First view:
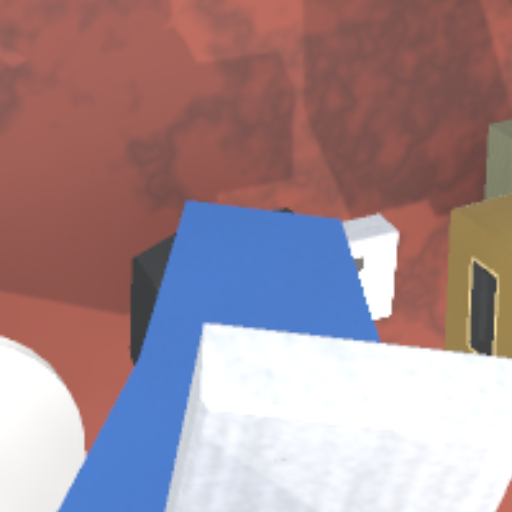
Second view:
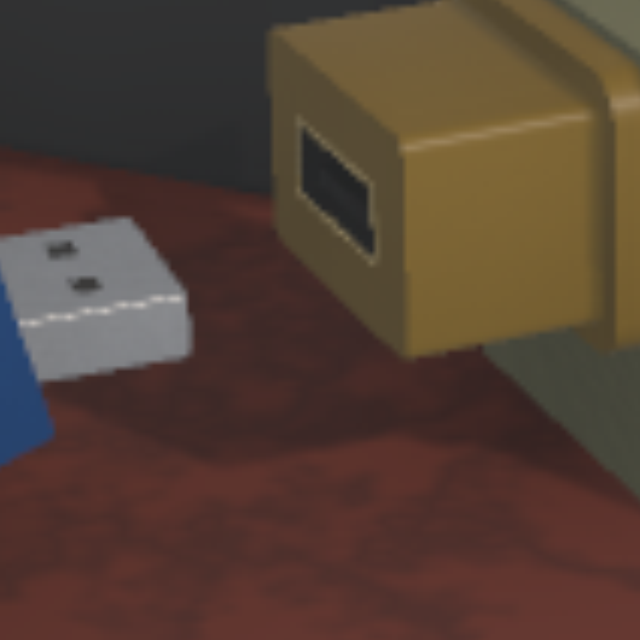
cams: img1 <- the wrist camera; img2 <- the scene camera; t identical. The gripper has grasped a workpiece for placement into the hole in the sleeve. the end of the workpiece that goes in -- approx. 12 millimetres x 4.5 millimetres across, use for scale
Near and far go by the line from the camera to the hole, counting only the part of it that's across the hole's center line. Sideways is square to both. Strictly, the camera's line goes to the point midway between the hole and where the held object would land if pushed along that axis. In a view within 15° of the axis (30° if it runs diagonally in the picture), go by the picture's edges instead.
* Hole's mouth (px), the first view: [482, 312]
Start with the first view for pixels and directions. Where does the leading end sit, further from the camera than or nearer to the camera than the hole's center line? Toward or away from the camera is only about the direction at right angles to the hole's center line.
Further
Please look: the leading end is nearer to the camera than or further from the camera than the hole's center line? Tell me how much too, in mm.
Further, 2.0 mm
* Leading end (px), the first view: [385, 264]
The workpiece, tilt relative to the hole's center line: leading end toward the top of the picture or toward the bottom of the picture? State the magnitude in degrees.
Down, 1 deg
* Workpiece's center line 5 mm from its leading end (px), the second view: [85, 298]
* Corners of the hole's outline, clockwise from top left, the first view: [473, 259], [497, 277], [492, 365], [468, 345]
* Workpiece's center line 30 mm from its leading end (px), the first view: [163, 319]
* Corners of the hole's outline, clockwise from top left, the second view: [298, 122], [372, 189], [374, 260], [300, 190]
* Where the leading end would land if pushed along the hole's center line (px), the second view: [305, 257]
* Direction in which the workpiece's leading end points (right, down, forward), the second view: [0.95, -0.13, 0.29]
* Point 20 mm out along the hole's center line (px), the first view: [344, 356]
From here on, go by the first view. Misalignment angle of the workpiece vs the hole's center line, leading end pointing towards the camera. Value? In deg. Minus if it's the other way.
-1
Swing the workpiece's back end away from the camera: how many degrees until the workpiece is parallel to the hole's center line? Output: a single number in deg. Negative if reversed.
1
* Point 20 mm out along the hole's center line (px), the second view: [31, 245]
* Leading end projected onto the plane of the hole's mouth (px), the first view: [451, 245]
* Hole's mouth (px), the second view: [335, 189]
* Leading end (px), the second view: [160, 285]
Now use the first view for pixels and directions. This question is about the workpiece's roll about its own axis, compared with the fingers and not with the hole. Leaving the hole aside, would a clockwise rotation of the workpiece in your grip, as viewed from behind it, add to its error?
No
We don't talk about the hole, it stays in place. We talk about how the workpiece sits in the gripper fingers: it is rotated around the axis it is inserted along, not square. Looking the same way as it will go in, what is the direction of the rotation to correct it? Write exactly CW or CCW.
CW
